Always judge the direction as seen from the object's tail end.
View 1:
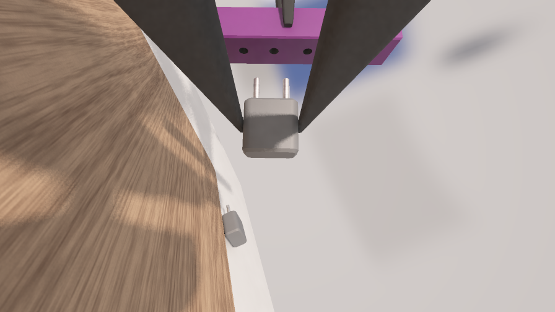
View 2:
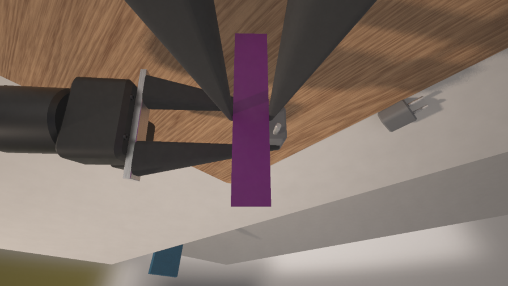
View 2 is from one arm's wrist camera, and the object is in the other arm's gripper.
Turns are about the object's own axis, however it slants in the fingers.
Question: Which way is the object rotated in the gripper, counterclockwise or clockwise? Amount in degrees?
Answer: 0 degrees
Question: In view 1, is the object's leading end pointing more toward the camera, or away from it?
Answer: Away
